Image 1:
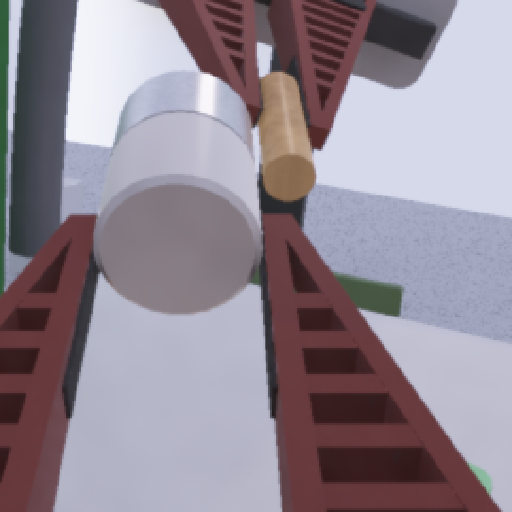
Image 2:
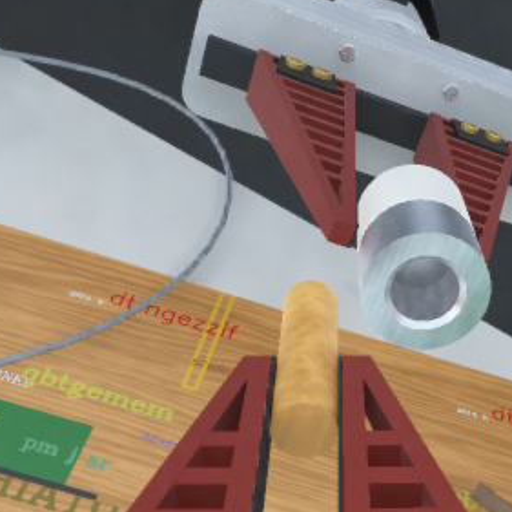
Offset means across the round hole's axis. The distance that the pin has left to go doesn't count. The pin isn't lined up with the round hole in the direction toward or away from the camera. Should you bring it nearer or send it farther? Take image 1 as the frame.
Nearer
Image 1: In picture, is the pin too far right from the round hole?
Yes
